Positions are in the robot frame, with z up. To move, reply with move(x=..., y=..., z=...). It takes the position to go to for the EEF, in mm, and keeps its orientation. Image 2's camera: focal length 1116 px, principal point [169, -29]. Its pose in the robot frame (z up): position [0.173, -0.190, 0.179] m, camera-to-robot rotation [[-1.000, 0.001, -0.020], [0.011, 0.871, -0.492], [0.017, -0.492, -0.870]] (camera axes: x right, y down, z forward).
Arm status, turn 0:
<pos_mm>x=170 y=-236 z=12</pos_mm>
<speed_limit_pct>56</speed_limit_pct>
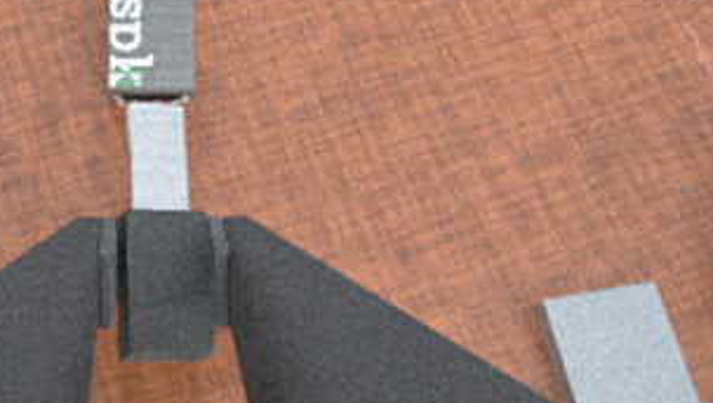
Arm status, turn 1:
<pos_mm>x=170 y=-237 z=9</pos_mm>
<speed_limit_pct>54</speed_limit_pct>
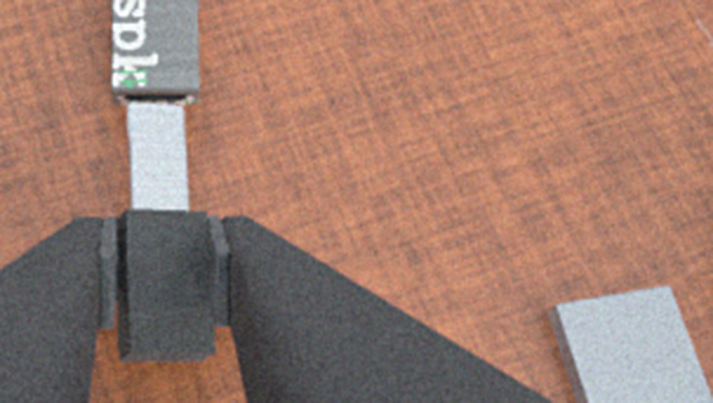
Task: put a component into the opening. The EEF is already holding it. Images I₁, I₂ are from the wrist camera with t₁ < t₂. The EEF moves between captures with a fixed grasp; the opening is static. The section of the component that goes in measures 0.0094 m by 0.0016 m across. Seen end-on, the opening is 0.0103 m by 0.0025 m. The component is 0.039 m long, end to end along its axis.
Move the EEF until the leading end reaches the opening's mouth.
move(x=170, y=-240, z=6)
